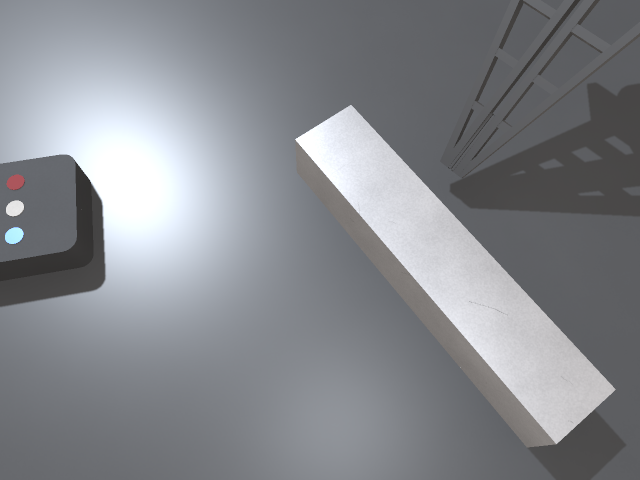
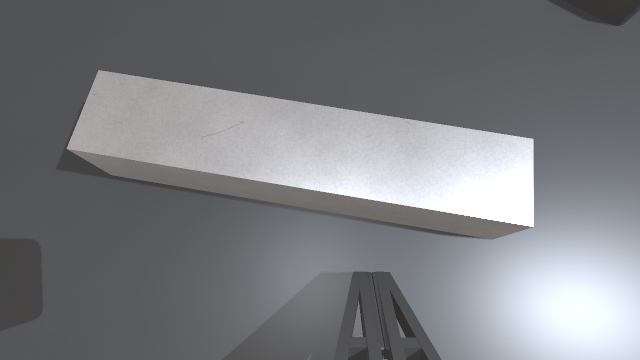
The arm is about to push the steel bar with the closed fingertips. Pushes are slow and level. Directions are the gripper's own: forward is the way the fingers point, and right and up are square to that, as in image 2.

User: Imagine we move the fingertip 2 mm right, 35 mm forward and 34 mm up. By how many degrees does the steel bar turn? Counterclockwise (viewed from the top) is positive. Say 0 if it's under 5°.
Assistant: 21

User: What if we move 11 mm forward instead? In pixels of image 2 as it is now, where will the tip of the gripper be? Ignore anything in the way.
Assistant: (366, 253)

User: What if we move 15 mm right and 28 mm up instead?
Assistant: (431, 203)
